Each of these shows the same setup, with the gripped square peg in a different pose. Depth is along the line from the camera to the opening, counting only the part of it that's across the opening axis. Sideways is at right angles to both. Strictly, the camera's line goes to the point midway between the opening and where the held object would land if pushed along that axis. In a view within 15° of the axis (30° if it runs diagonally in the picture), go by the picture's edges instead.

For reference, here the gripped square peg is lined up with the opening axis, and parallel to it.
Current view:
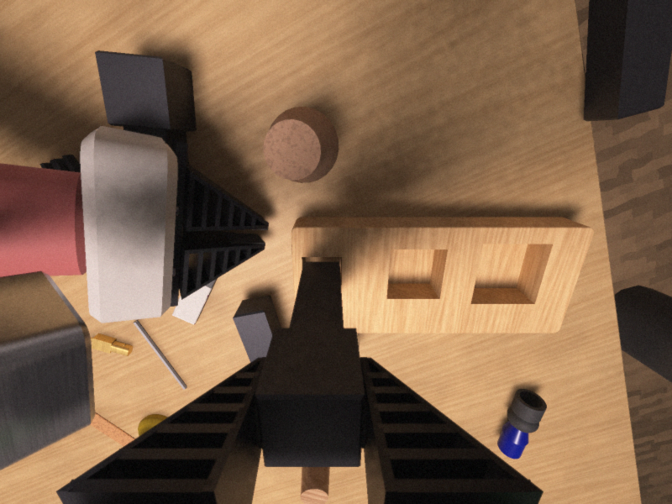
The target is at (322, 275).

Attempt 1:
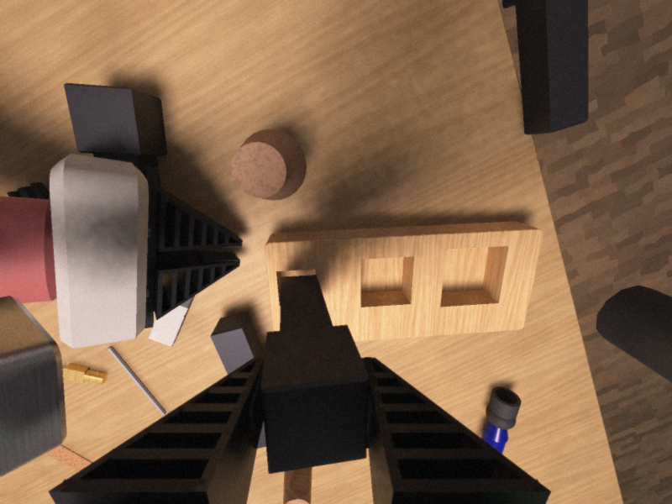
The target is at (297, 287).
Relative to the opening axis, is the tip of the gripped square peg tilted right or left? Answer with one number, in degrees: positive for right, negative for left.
-4.5
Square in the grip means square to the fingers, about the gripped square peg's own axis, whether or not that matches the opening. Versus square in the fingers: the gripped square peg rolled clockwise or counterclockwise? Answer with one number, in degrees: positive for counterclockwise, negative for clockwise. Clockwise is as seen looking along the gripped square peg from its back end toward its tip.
0.5
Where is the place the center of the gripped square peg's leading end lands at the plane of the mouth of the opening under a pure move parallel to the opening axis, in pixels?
(299, 287)
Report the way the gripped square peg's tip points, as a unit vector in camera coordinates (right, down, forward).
[-0.16, -0.26, 0.95]
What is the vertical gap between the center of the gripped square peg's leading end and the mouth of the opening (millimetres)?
6.4 mm

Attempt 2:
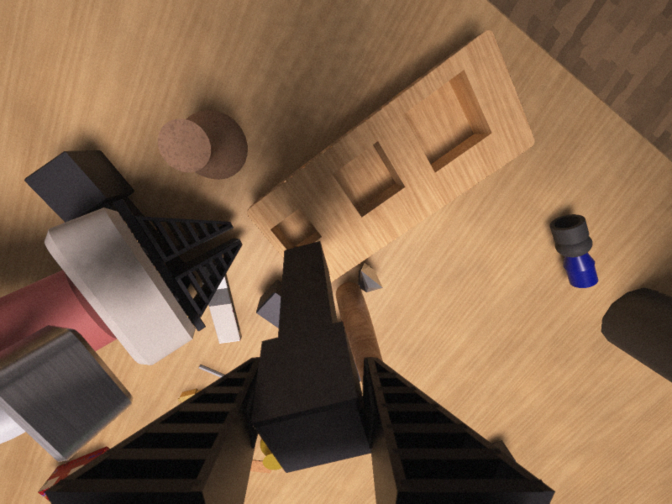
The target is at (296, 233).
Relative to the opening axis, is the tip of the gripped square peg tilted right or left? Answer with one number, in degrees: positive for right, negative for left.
-1.4
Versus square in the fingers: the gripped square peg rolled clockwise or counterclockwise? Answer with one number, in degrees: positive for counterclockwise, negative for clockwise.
13.1
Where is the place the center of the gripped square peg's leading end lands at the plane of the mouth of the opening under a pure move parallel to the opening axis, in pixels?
(306, 245)
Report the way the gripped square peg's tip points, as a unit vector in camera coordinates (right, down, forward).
[-0.10, -0.51, 0.86]
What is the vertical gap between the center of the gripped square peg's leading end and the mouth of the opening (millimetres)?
27.2 mm

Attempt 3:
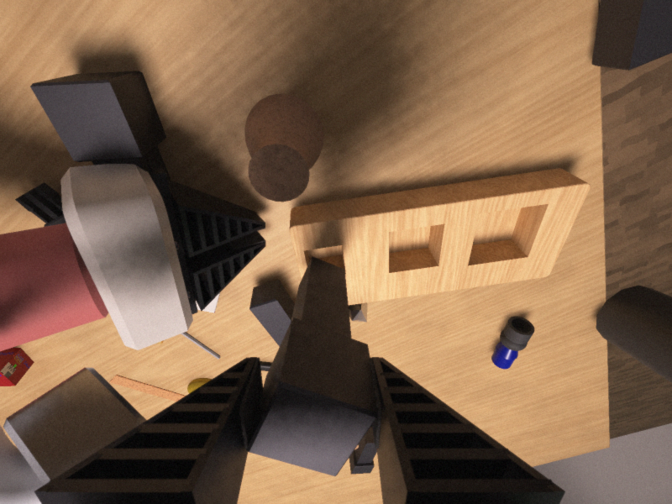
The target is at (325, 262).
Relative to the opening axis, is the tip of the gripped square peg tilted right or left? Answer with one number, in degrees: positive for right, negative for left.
3.6
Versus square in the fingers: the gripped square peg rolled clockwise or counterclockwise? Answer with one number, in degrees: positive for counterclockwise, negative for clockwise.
-23.7
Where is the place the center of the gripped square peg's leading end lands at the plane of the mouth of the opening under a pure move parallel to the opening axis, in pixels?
(320, 263)
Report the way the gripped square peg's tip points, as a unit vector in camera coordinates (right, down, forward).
[0.00, -0.37, 0.93]
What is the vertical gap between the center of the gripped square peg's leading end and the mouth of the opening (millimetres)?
13.1 mm

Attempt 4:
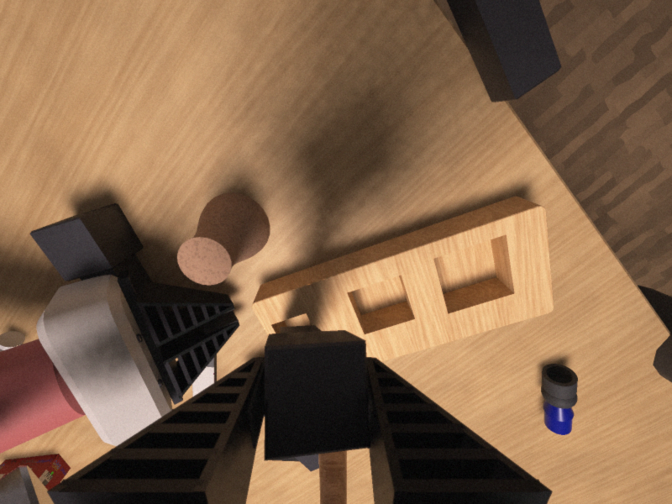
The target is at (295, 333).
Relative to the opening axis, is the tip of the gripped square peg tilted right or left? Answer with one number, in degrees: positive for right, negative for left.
-4.2
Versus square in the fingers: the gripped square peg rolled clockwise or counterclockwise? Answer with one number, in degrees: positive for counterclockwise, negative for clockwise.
1.7
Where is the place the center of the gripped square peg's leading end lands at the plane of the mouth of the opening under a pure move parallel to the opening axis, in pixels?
(299, 334)
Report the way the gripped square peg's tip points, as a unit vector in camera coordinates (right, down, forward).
[-0.17, 0.15, 0.97]
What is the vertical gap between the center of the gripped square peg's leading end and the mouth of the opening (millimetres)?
9.2 mm

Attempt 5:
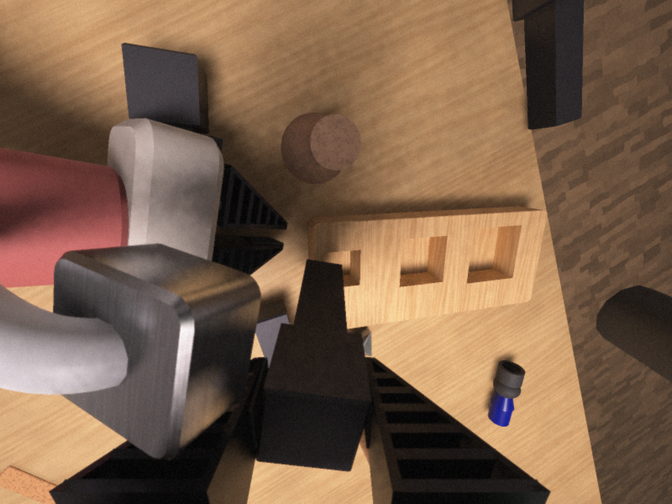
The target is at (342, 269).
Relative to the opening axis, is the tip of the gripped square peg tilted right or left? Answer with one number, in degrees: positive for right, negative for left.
14.3
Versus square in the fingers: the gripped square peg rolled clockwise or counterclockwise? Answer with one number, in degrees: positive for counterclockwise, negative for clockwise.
-9.7
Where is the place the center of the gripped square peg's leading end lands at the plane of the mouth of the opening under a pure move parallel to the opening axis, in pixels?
(319, 273)
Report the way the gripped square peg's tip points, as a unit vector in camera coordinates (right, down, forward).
[0.00, -0.37, 0.93]
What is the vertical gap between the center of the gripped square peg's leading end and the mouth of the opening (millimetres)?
6.4 mm

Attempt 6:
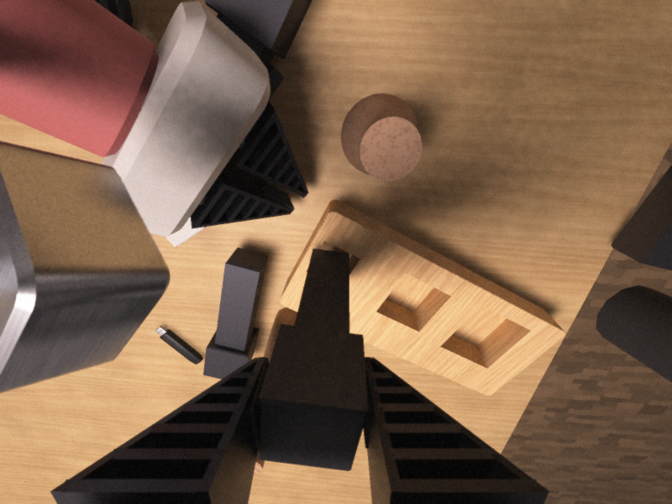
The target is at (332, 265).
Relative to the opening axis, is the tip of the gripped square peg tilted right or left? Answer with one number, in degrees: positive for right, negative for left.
0.0
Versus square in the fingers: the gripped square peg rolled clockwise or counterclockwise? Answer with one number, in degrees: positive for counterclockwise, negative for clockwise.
-7.1
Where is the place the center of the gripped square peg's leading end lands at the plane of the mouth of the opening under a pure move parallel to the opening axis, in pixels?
(329, 264)
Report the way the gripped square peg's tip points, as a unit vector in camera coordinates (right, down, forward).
[0.05, -0.46, 0.89]
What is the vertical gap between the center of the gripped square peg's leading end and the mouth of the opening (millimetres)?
1.7 mm

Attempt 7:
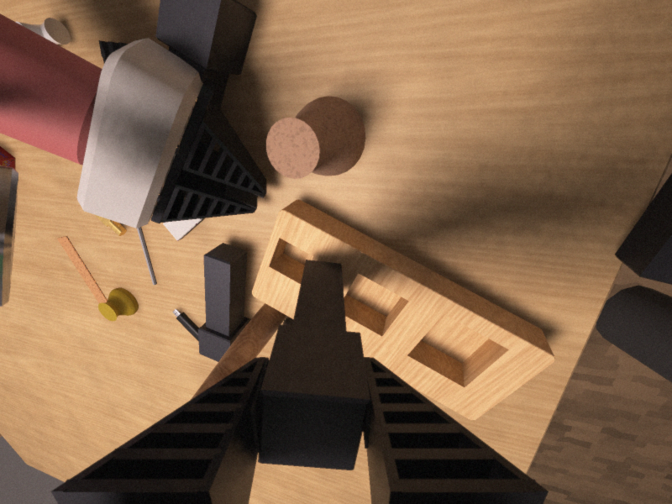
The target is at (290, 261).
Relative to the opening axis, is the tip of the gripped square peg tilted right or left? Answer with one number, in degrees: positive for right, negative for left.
-11.5
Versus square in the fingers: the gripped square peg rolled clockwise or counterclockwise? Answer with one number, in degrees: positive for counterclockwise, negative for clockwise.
-6.9
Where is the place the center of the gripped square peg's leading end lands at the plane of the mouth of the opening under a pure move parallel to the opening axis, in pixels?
(324, 273)
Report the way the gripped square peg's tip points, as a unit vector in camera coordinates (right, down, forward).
[0.00, -0.37, 0.93]
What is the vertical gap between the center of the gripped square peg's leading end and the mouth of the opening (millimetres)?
5.0 mm
